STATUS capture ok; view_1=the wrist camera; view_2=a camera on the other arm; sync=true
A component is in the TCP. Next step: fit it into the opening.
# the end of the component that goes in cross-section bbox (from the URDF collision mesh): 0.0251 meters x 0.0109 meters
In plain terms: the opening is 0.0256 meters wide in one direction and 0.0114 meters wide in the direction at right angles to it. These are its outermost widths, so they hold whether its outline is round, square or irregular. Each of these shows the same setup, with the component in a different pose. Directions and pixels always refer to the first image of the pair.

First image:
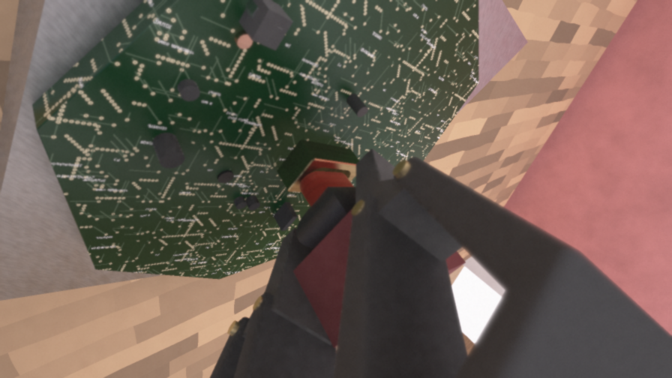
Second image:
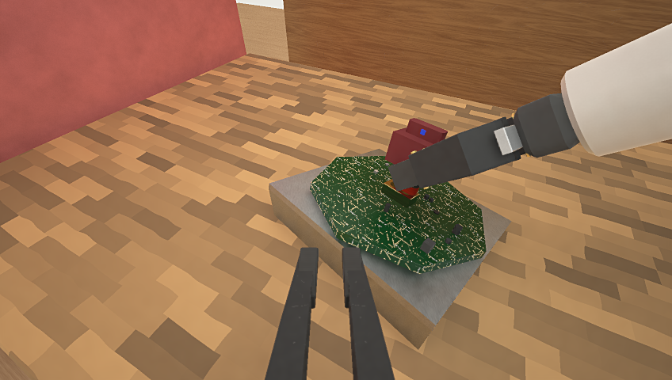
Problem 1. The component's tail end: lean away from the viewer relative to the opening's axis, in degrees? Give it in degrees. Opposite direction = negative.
1
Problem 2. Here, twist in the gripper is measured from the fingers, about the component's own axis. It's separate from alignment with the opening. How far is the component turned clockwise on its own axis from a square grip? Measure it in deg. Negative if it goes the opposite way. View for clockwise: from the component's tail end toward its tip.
-5
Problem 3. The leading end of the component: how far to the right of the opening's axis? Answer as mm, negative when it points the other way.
-2.4
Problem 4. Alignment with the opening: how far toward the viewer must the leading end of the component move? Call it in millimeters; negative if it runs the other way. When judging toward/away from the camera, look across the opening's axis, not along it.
-2.6

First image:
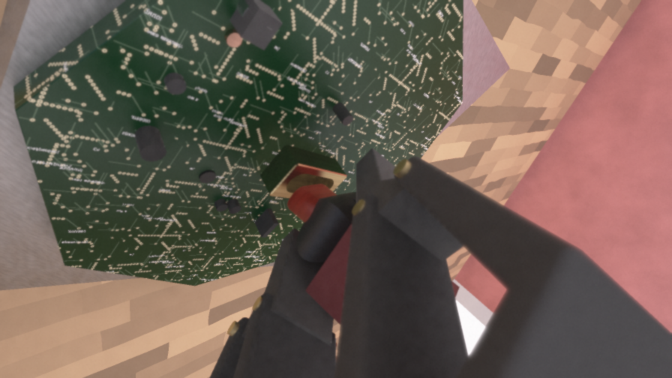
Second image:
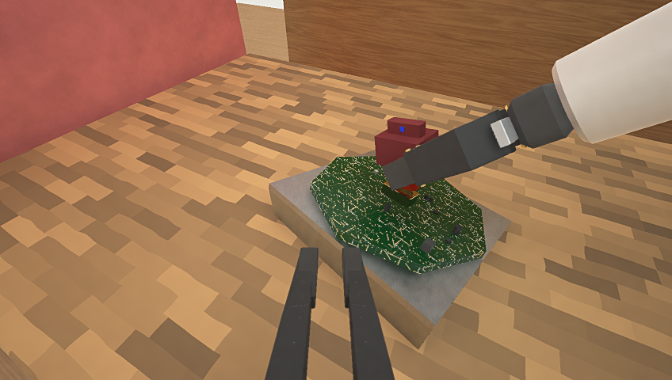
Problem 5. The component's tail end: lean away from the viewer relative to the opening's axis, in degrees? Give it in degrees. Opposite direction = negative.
7
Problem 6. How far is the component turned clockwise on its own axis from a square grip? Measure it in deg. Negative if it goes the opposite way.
2
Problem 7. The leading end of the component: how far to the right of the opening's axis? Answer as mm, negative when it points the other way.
-3.7
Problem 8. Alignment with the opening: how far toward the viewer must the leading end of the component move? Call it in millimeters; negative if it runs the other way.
-1.7

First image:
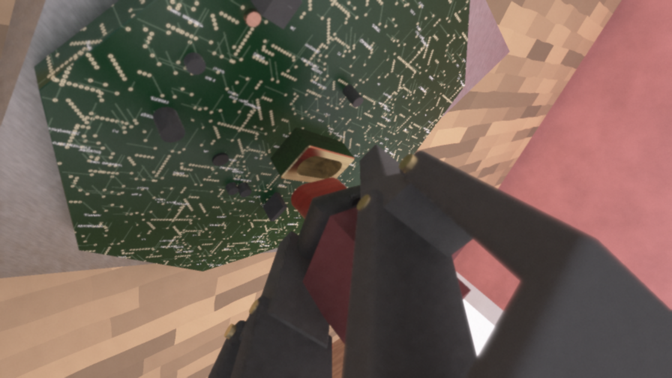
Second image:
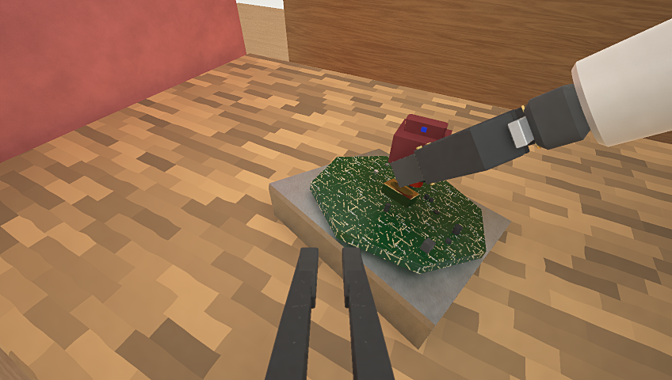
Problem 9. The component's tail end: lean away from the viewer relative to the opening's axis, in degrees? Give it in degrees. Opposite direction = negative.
-5
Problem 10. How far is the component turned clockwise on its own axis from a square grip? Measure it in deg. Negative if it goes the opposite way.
-19
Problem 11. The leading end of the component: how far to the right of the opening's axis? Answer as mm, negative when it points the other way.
-7.0
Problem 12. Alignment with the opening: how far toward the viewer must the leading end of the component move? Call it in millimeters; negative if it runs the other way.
0.1

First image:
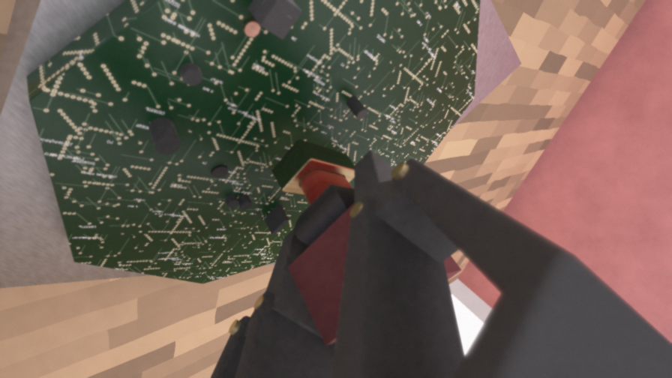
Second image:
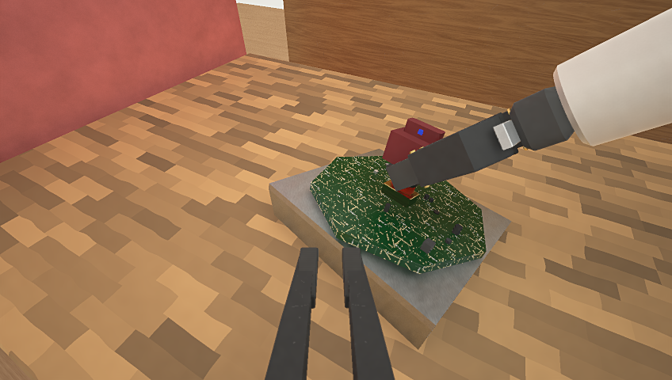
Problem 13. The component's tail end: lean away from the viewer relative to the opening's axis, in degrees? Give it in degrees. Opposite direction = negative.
0
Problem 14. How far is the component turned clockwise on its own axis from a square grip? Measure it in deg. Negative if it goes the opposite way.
0
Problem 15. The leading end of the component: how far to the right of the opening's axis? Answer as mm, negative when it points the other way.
0.0
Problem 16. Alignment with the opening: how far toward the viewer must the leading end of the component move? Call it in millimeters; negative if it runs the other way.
0.0

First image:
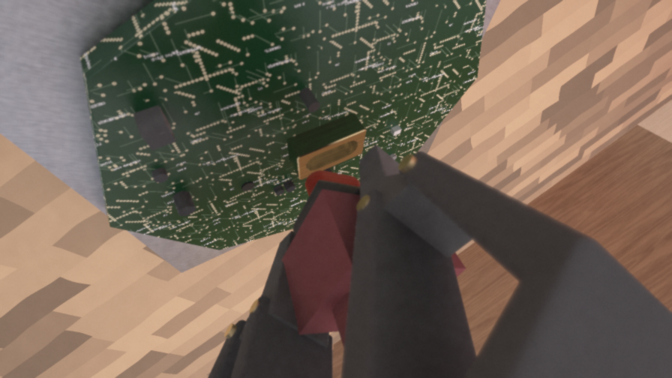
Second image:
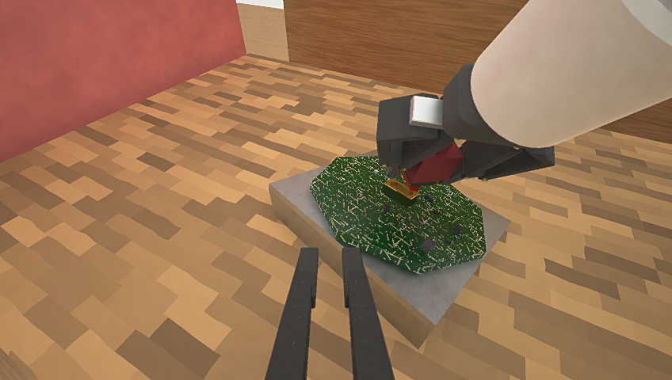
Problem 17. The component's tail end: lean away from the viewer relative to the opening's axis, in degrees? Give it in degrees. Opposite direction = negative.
-19
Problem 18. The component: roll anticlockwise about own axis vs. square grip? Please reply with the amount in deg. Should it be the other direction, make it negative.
14
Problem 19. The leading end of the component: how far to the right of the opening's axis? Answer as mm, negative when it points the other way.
-6.1
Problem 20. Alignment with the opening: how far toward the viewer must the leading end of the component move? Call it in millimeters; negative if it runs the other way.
-1.8
